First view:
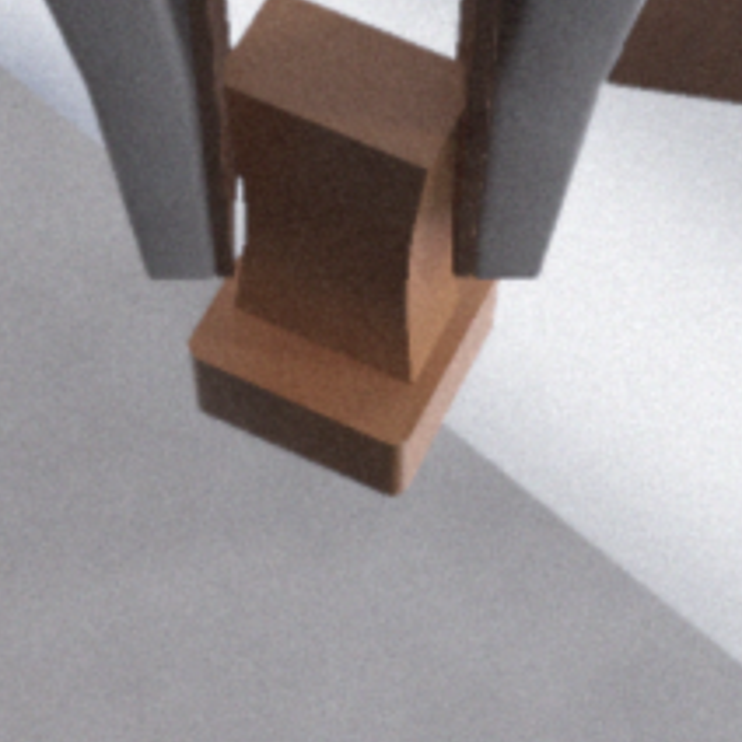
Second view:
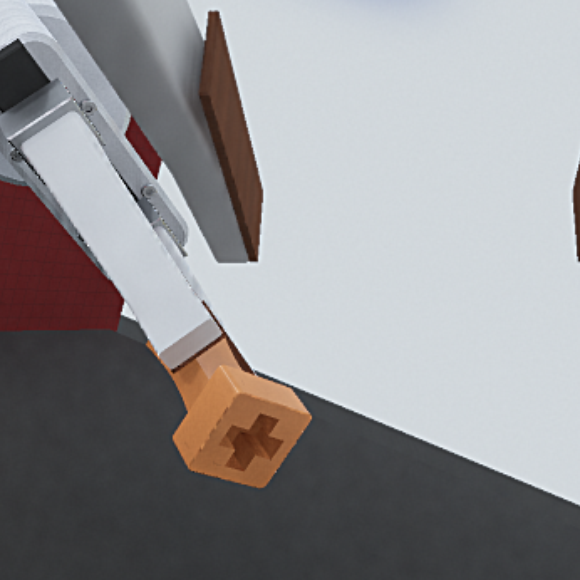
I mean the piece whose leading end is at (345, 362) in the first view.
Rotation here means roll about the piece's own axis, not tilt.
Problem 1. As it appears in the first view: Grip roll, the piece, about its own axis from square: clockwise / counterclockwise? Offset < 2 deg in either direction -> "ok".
clockwise
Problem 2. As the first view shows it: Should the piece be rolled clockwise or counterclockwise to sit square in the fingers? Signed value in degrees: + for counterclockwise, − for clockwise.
26
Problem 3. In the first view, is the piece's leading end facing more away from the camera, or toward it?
away
